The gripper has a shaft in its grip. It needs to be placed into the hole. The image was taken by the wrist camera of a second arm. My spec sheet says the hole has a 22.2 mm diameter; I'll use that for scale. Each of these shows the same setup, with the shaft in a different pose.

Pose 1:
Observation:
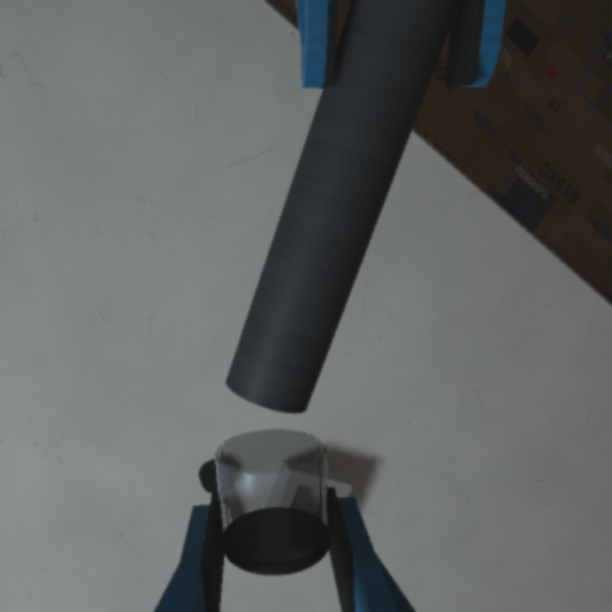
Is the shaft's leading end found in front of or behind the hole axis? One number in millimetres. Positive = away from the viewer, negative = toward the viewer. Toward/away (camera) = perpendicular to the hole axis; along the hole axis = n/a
14.4
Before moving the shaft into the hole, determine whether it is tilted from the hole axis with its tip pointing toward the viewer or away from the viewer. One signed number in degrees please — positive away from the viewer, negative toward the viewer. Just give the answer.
-1
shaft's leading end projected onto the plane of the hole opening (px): (268, 425)

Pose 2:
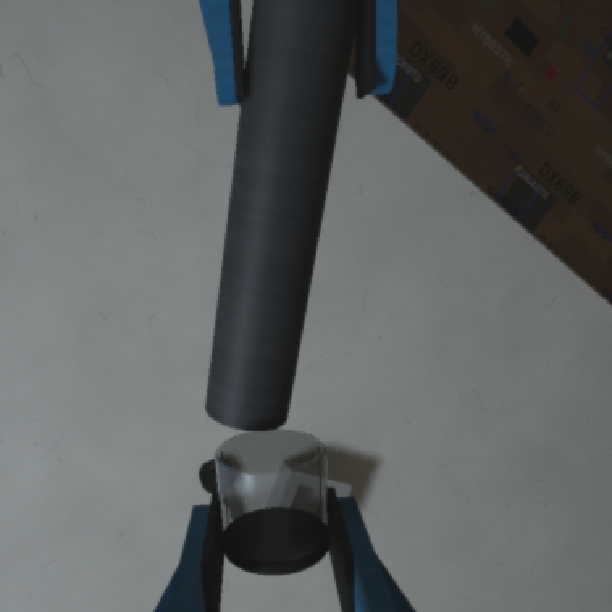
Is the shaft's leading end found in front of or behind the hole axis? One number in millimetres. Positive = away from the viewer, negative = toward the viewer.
17.5
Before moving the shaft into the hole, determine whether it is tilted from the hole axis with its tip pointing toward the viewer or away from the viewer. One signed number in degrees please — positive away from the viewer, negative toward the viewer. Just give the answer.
5
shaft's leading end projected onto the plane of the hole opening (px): (247, 422)

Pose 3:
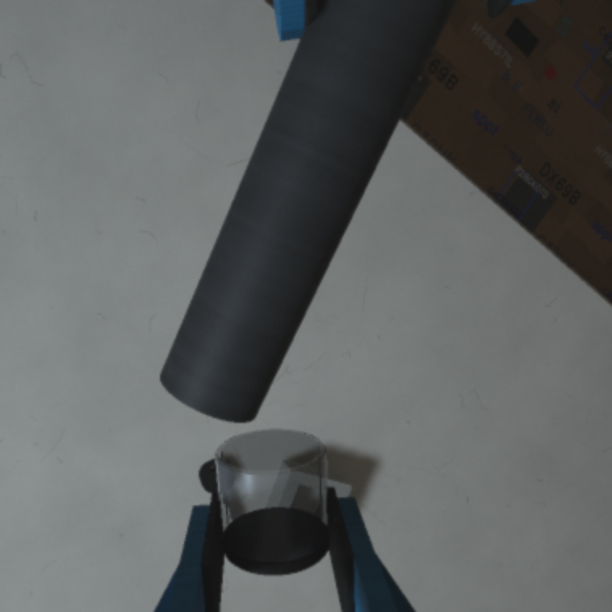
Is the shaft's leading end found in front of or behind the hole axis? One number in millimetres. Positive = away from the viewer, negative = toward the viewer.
-12.1
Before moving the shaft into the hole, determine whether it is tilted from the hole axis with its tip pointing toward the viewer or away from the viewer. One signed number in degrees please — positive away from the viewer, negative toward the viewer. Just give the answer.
3
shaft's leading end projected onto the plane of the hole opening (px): (216, 477)

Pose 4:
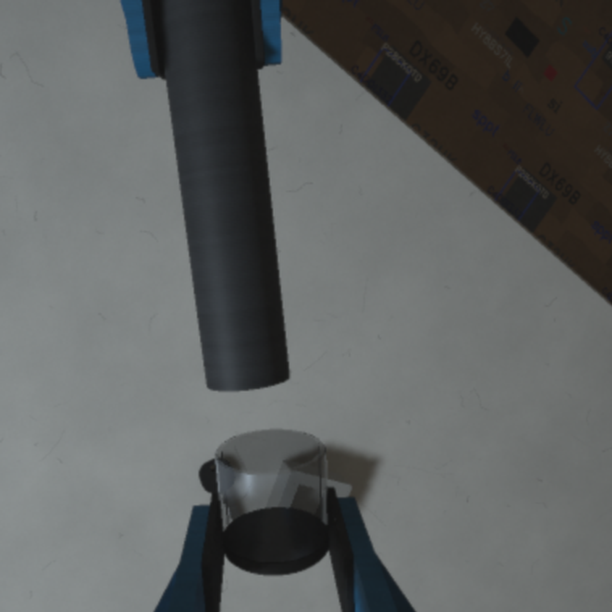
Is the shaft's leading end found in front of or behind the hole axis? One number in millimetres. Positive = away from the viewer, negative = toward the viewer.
18.5
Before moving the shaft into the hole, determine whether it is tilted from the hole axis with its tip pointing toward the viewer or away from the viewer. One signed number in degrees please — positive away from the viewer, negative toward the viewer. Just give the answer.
-6
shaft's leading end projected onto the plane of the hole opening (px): (251, 420)

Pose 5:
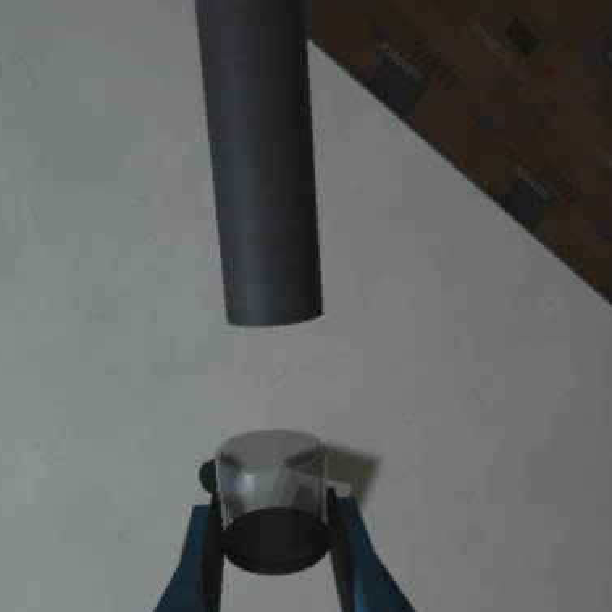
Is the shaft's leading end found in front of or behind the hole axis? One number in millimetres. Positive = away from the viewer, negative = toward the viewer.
2.8
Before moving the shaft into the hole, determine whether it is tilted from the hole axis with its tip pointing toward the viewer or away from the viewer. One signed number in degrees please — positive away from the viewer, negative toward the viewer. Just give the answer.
-2
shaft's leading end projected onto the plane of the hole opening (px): (281, 443)
